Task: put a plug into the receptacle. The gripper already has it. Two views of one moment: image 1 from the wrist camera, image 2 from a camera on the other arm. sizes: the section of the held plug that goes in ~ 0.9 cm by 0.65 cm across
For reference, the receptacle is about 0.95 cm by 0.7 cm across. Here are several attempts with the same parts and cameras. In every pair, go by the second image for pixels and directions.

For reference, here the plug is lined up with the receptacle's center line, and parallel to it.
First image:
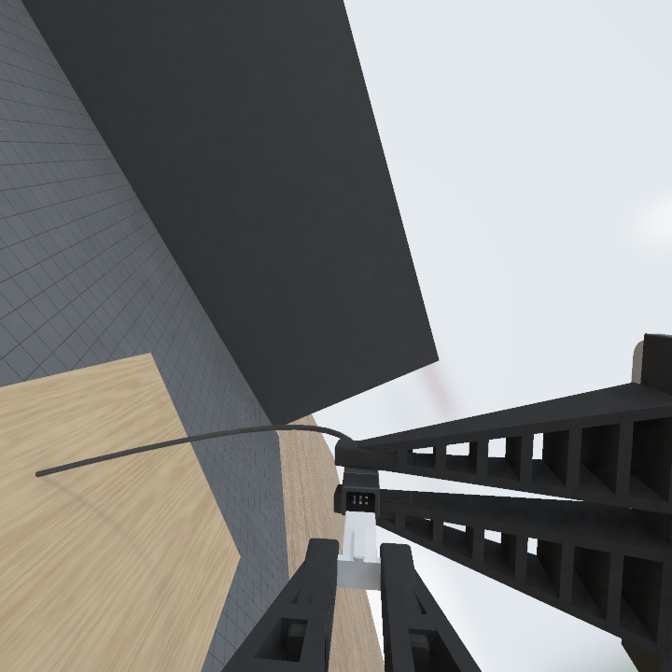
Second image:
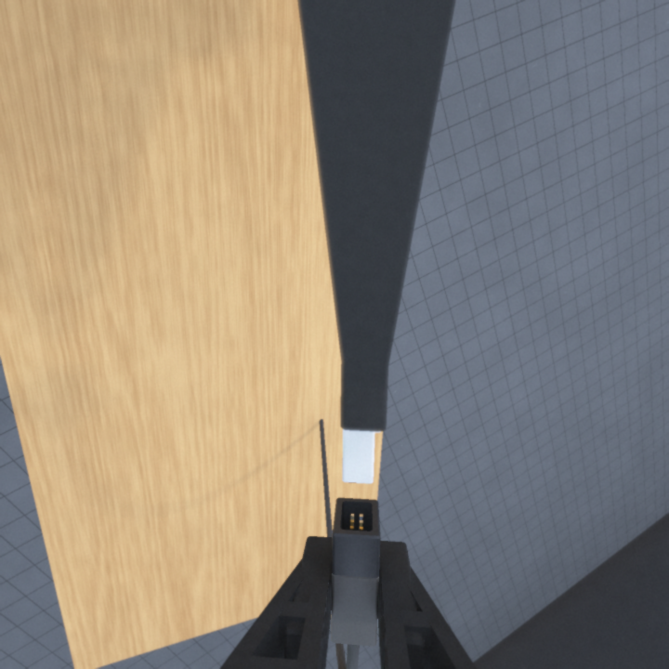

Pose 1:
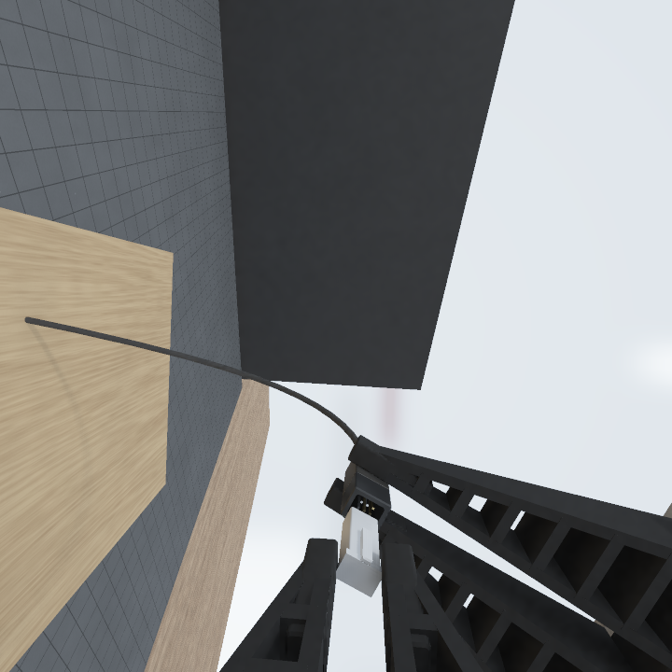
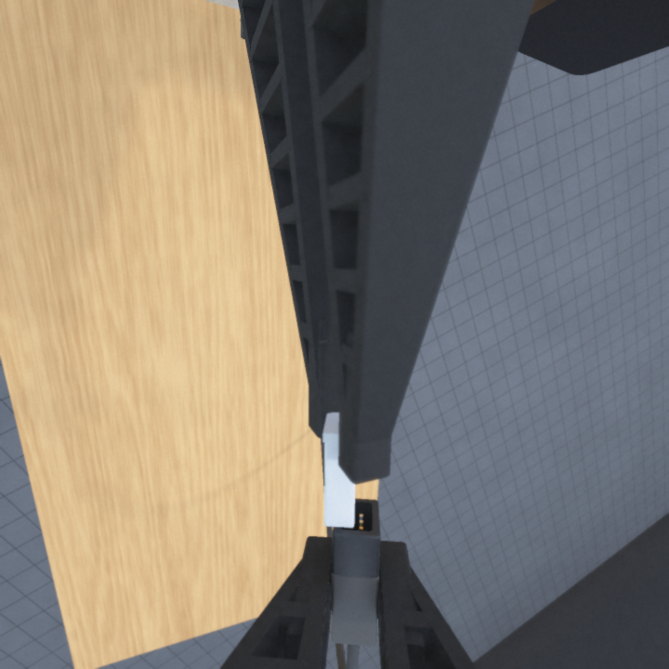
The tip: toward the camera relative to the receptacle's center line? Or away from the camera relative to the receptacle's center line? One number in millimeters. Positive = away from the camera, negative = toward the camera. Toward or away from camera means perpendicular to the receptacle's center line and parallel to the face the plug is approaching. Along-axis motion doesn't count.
0
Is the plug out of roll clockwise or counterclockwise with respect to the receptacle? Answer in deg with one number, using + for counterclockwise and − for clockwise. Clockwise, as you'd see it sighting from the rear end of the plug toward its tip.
0
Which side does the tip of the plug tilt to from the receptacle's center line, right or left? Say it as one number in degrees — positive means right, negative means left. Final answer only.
0
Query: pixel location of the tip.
(340, 513)

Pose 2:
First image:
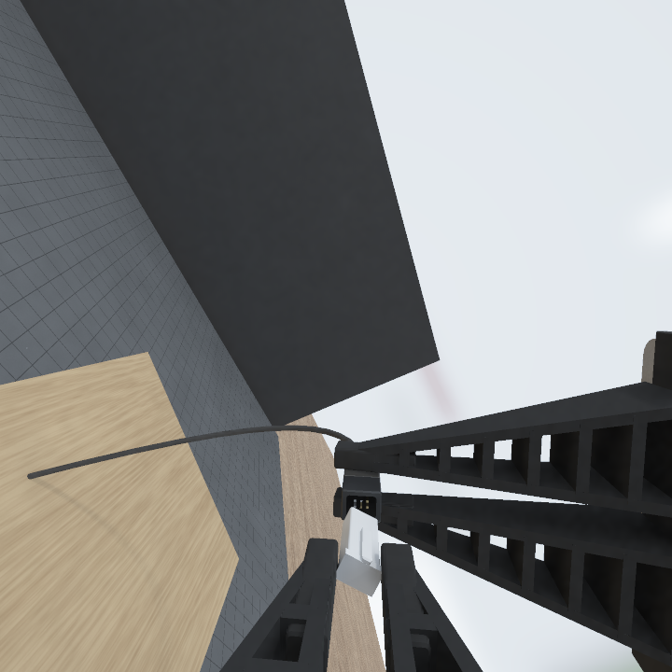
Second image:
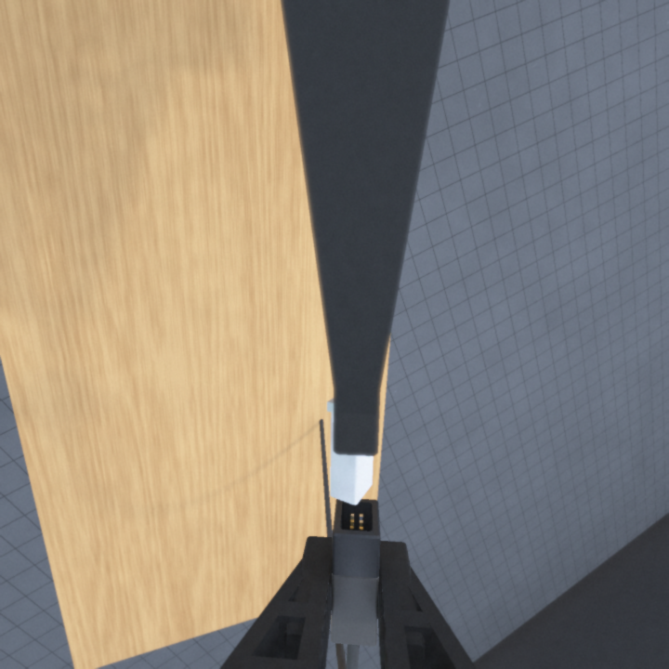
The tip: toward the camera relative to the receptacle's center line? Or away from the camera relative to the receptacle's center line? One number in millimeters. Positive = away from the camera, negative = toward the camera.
0
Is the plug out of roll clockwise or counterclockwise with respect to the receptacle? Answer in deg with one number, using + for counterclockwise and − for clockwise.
-25
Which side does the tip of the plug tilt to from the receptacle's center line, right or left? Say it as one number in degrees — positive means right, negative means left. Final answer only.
0
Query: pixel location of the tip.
(351, 490)

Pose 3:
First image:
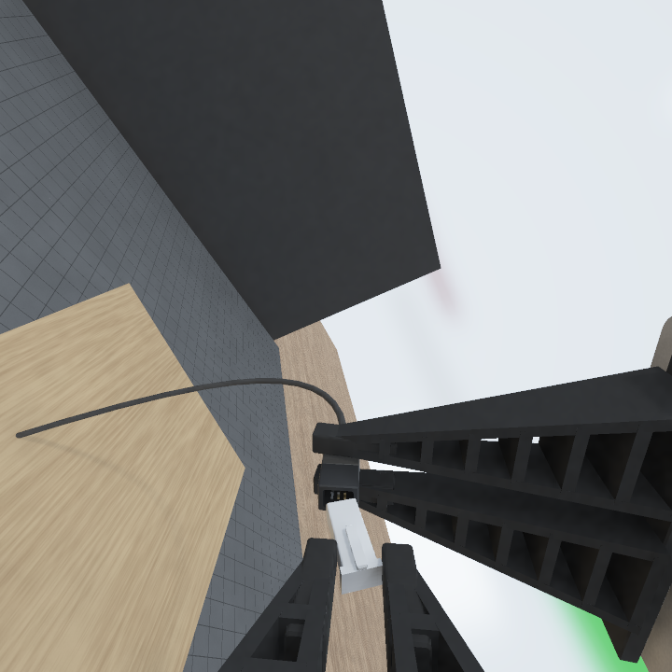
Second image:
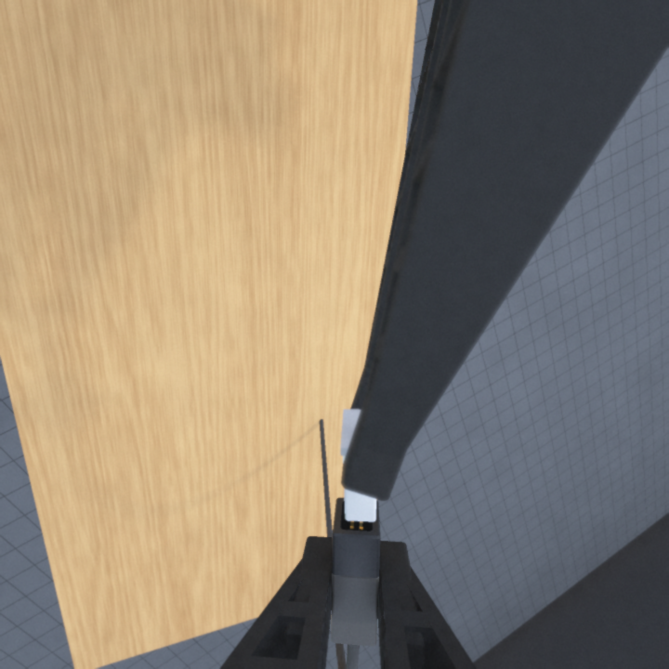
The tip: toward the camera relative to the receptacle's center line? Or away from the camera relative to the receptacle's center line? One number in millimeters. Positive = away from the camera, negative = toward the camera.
-1
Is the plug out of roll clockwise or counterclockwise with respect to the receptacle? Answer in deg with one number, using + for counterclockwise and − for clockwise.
0
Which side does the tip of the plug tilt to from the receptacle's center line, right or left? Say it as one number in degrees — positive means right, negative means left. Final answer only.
1
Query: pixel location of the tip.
(360, 502)

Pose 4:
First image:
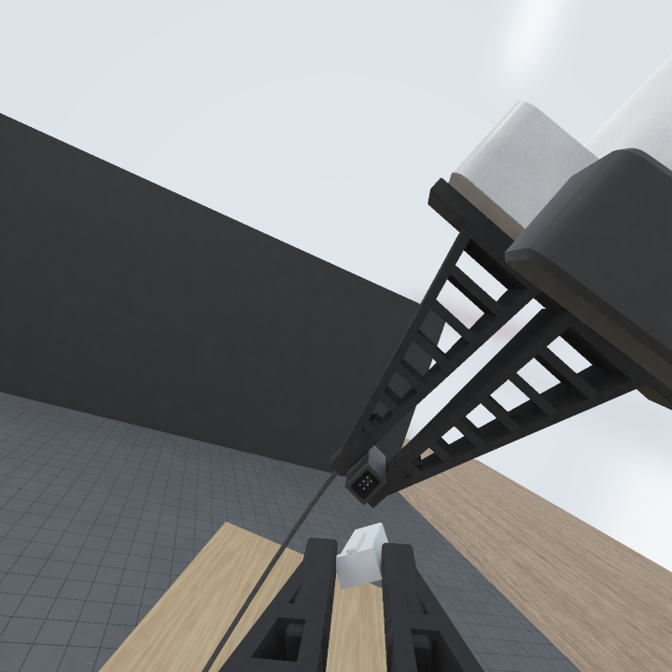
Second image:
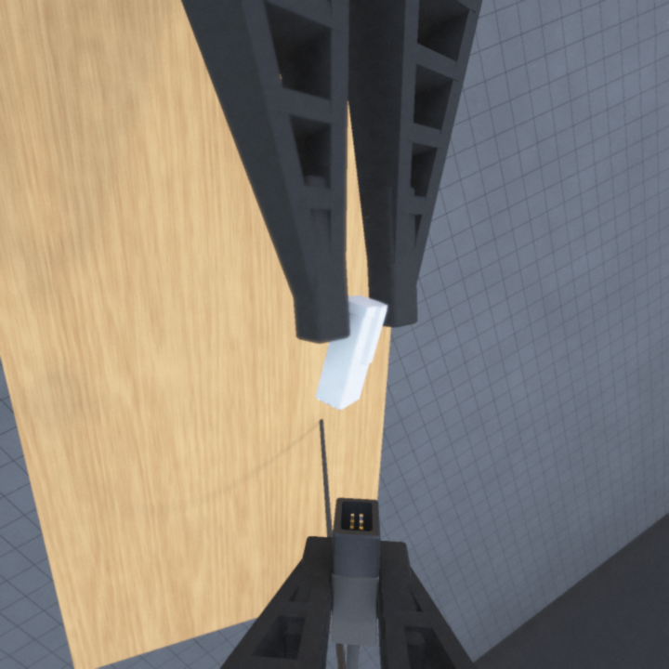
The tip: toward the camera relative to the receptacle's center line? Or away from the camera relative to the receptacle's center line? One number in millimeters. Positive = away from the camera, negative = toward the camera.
1
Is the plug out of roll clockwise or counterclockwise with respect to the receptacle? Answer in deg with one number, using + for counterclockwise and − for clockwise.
-26
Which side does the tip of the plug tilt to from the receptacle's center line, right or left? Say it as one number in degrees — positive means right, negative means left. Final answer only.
-13
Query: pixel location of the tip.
(337, 398)
